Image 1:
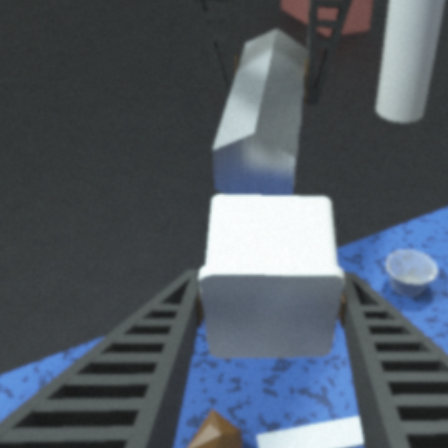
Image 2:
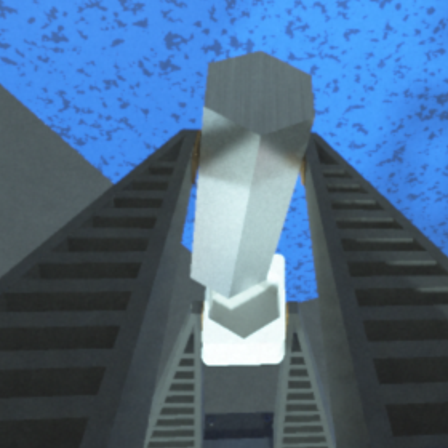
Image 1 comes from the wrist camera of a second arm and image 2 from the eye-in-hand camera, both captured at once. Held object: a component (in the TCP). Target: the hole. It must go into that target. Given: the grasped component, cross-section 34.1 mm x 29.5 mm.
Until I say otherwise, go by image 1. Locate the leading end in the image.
(253, 173)

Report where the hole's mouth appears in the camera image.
(271, 241)

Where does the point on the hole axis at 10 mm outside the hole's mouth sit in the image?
(271, 219)

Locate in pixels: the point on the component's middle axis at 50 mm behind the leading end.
(267, 107)

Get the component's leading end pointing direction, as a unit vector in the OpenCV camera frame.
[-0.02, 0.70, -0.71]

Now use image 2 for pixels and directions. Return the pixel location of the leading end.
(230, 258)

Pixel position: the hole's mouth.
(245, 296)

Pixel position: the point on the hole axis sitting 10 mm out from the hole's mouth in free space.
(245, 289)

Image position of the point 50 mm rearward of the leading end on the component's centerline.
(243, 185)

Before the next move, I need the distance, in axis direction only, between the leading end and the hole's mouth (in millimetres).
36.5 mm

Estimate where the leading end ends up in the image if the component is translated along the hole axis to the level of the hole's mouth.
(231, 290)

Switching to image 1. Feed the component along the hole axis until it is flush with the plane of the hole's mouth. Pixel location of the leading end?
(251, 247)

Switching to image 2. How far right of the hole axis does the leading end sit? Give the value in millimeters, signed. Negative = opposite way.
-6.3

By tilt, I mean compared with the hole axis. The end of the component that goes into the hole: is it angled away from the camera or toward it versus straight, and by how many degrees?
Toward the camera, 6°

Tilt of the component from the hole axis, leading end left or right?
Left

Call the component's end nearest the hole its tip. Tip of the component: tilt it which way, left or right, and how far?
6° to the right

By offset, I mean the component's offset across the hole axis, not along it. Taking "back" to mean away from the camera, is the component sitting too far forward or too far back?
too far back

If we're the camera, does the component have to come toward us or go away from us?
toward us

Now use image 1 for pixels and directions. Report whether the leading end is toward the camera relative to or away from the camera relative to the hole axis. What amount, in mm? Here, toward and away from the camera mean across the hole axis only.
Away, 3.2 mm
